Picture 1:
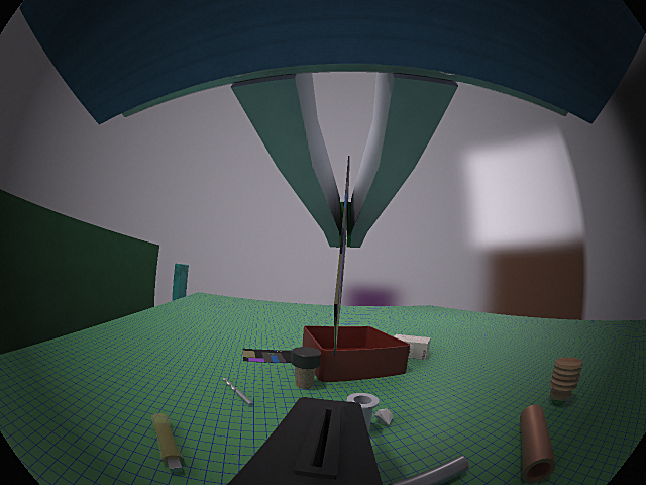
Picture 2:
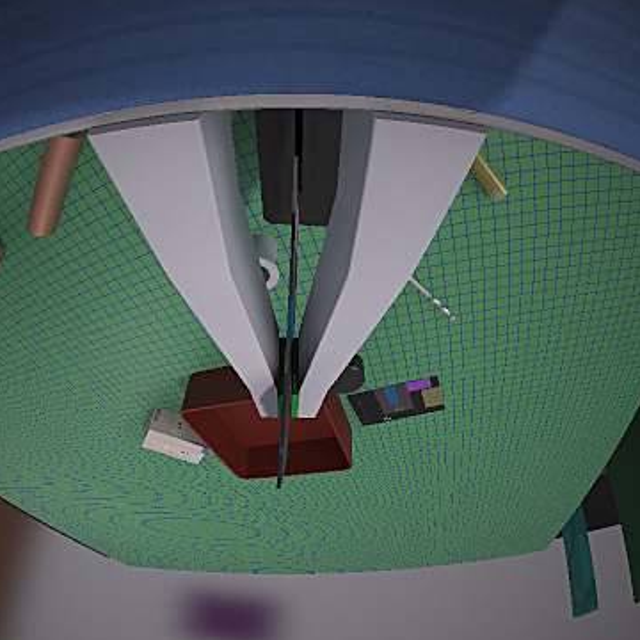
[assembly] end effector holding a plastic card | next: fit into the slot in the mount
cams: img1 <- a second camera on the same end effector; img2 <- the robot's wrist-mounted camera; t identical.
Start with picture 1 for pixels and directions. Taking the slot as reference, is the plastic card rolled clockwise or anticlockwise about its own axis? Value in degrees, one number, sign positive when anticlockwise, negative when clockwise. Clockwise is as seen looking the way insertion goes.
0

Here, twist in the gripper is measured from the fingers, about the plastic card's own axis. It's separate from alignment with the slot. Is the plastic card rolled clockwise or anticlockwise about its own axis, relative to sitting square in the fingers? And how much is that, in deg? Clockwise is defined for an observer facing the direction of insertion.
anticlockwise, 1°

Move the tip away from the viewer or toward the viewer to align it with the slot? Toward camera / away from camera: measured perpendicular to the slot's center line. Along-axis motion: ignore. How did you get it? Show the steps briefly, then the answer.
Picture 1: tip at [335, 336], slot at [325, 429]
Picture 2: tip at [296, 203], slot at [298, 139]
Let g be the gap along the axis, d the offset away from picture 1's camera, and s the offset to the right in picture 1
s ≈ -0.2 mm
In picture 1 it looks 34.6 mm out along the axis: 0.92 g + 0.39 d = 34.6
In picture 2 it looks 21.4 mm out along the axis: 0.53 g + 0.85 d + 0.06 s = 21.4
Solving: g = 36.6 mm, d = 2.4 mm
Answer: toward

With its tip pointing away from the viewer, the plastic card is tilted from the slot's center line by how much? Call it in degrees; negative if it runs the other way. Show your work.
If it were straight, the plastic card would be seen about 89° from end-on
It's seen about 109° from end-on
Its tail end leans 109 - 89 = 20° away from the viewer, so its tip points toward the viewer
Answer: -20
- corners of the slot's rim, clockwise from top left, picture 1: [326, 408], [332, 408], [321, 466], [312, 464]
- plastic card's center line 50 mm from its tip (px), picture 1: [344, 238]
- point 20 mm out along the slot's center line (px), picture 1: [331, 380]
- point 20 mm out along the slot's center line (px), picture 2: [297, 168]
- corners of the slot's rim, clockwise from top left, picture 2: [294, 76], [301, 76], [301, 193], [295, 193]
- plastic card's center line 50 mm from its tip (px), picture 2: [290, 352]
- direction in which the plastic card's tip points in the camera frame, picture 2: [0.07, -1.00, 0.06]
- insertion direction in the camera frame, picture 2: [0.10, -0.91, 0.39]
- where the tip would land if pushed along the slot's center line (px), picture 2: [299, 145]
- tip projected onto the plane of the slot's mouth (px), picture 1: [324, 426]
